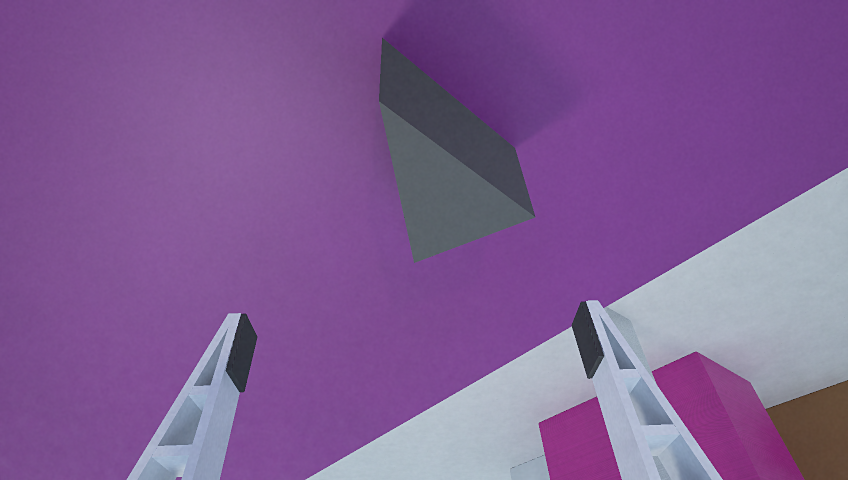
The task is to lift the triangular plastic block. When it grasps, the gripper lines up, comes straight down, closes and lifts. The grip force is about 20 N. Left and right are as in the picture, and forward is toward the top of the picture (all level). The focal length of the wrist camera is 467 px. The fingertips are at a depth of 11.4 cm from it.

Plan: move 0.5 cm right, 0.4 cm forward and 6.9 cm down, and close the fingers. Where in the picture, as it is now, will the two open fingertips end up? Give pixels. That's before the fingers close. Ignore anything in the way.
(308, 144) and (540, 137)

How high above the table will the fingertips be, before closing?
3.3 cm

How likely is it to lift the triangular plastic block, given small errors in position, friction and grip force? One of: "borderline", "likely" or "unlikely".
likely
